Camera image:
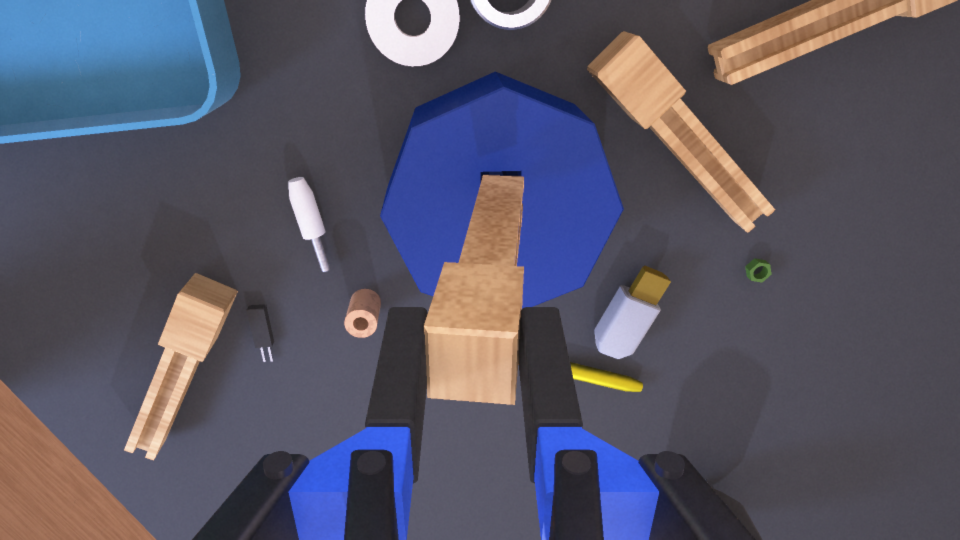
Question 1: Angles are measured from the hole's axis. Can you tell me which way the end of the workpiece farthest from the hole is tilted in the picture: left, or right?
Left

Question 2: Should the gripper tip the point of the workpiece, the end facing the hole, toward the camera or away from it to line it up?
Away from it

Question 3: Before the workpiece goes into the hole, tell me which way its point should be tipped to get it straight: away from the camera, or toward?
Away

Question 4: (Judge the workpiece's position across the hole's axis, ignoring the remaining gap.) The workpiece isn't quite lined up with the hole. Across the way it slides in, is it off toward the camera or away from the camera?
toward

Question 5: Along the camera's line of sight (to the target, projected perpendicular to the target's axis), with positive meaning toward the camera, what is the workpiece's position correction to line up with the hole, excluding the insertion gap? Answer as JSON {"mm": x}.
{"mm": -2.3}
